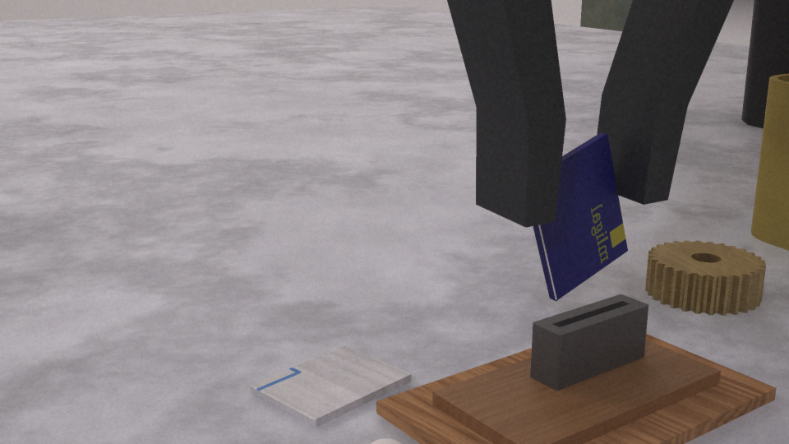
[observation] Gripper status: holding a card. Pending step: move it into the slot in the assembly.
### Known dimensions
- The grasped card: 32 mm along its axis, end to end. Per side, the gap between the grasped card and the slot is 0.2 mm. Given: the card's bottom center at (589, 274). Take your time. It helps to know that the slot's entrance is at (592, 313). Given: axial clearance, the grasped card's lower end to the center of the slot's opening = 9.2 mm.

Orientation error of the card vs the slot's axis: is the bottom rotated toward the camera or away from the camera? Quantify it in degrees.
16° away
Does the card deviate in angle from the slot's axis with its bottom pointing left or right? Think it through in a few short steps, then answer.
Bottom at (589, 274)
30 mm back along its center line: (567, 164)
If it were straight, that would be at (598, 150)
The difference has a component of 29.3 px left
At about 4.56 px/mm, that's 29.3 / 4.56 = 6.4 mm
Its top leans asin(6.4 / 30) = 12° that way, so its bottom points right
So: Right
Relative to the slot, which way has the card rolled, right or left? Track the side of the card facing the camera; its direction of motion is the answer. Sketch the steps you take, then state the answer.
Across its bottom, its midline runs from (552, 300) to (624, 250)
Matched to the slot, that would run from (554, 301) to (623, 249)
So it's rolled about 3° left
So: Left
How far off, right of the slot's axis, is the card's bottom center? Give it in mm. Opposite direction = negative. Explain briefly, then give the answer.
Bottom at (589, 274), slot at (592, 313)
Gap along the axis ≈ 9.2 mm
Pushed straight in, it lands at (587, 311)
Its miss has a component of 5.2 px left
Scale that way ≈ 4.29 px/mm
Offset = 5.2 / 4.29 = 1.2 mm
So: -1.2
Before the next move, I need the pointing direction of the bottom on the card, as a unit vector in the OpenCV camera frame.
[0.27, 0.84, 0.48]
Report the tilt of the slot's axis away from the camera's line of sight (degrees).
68
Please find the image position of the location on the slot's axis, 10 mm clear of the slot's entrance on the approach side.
(594, 274)
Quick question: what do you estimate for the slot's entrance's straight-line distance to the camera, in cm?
22.3 cm
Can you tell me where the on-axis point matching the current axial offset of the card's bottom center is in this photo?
(594, 277)
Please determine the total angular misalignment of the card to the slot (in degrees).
20
